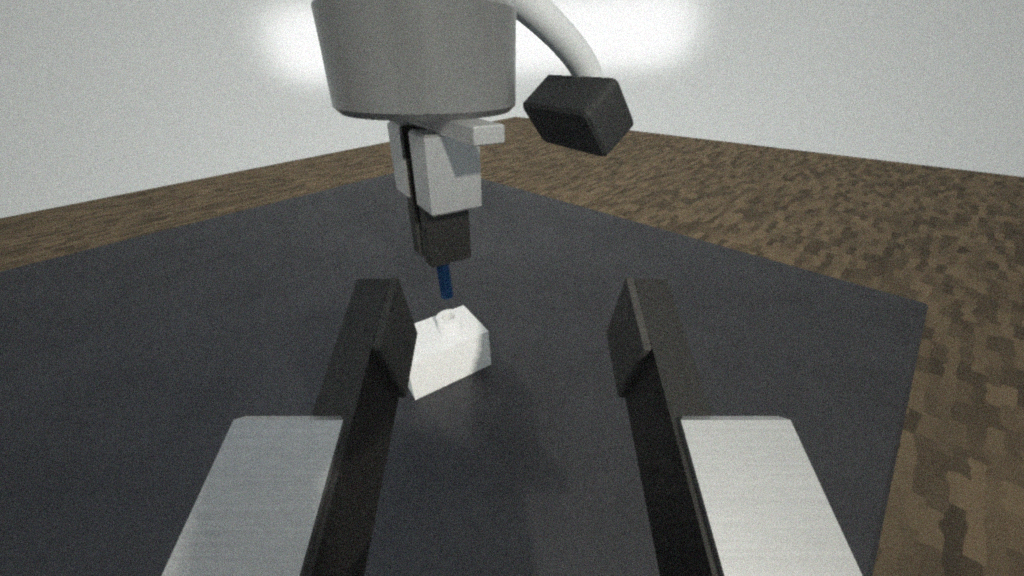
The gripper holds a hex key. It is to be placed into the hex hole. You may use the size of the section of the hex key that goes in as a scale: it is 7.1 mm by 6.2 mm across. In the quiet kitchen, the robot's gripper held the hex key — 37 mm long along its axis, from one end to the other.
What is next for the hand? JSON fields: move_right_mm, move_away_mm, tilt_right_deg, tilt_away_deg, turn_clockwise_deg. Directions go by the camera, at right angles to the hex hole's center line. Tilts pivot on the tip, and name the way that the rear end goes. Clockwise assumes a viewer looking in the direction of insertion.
{"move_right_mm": -1.2, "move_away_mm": -5.4, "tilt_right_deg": 0, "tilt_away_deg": 0, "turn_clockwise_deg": 0}
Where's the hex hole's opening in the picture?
(448, 316)
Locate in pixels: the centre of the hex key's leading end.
(447, 296)
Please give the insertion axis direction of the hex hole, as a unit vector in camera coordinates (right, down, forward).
[0.04, 0.84, 0.53]
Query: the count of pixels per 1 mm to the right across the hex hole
1.9
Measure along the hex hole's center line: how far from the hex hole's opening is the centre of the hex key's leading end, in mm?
8.8 mm
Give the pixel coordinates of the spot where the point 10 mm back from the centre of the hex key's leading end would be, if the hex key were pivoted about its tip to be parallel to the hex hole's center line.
(445, 280)
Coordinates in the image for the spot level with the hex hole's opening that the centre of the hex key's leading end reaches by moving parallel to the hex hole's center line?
(449, 310)
